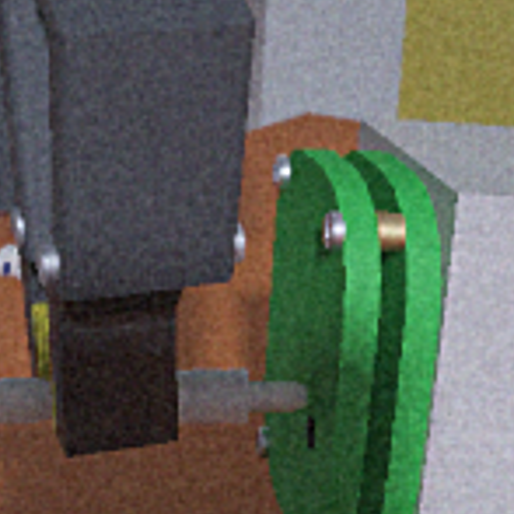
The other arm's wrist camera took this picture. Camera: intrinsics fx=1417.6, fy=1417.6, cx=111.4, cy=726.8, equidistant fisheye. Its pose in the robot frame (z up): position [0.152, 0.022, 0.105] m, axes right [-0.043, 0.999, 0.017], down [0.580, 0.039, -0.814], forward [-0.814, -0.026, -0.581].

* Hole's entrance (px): (310, 432)
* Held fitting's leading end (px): (304, 396)
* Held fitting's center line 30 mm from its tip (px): (71, 399)
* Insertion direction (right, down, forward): [0.99, -0.04, 0.09]
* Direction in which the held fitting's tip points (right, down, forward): [1.00, -0.03, 0.05]
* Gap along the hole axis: 1.9 mm
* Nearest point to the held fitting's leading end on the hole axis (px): (296, 432)
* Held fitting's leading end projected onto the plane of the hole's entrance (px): (318, 396)
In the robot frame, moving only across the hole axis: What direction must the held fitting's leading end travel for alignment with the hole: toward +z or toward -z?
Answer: -z
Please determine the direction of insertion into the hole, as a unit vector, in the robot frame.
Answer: [-0.14, 0.99, 0.00]
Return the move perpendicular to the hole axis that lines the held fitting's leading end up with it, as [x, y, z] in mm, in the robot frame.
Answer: [-2.5, -0.4, -6.2]
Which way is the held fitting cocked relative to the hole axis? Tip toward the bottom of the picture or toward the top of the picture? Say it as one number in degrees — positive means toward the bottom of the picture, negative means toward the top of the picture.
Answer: 0
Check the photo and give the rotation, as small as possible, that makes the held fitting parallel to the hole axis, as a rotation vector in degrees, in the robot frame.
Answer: [-1, 0, 2]
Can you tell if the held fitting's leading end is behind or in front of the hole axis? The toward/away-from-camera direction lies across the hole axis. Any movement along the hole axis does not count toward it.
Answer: In front
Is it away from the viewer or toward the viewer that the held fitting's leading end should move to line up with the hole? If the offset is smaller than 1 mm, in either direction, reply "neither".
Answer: Away
